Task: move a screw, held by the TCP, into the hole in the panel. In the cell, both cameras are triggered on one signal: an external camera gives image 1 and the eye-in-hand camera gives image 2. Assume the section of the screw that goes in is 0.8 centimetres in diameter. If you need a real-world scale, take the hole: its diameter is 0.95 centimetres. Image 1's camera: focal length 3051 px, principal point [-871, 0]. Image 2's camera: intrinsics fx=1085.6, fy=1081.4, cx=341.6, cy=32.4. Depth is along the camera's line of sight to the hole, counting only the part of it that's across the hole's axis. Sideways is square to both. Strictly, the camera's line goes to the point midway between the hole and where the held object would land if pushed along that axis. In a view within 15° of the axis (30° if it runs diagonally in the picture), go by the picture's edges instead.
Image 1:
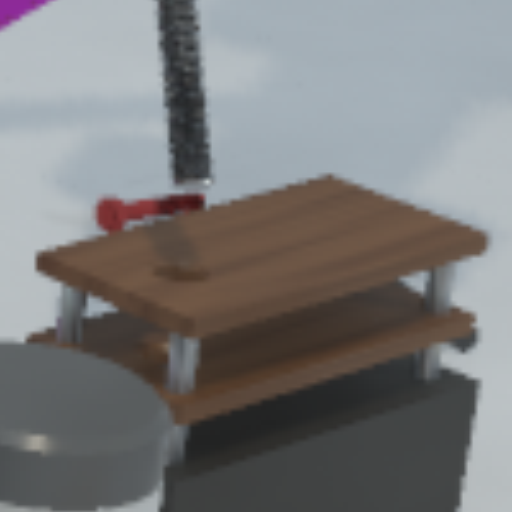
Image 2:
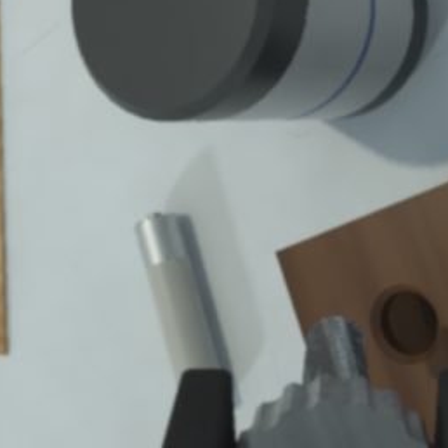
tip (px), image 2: [335, 344]
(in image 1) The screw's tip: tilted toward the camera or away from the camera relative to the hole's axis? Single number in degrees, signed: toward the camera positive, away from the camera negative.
27
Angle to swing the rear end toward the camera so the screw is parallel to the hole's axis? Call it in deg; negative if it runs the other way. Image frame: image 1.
27
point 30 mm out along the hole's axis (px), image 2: [297, 366]
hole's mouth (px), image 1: [178, 270]
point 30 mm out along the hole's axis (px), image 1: [198, 123]
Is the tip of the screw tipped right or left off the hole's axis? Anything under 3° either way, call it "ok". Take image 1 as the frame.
right
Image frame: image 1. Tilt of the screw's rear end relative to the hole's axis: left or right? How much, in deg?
left, 12°
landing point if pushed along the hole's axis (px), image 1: [180, 273]
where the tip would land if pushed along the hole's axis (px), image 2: [396, 321]
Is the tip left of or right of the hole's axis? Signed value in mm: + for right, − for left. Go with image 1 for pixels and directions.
0.5
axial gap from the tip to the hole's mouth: 18.1 mm
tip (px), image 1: [193, 185]
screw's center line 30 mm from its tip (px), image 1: [179, 30]
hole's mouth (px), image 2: [405, 324]
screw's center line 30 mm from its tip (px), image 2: [335, 421]
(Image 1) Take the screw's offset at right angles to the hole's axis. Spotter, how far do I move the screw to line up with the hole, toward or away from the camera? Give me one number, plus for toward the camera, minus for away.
-1.4 mm
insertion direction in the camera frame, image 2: [0.49, 0.06, 0.87]
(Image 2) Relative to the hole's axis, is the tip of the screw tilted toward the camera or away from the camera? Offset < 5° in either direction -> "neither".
away
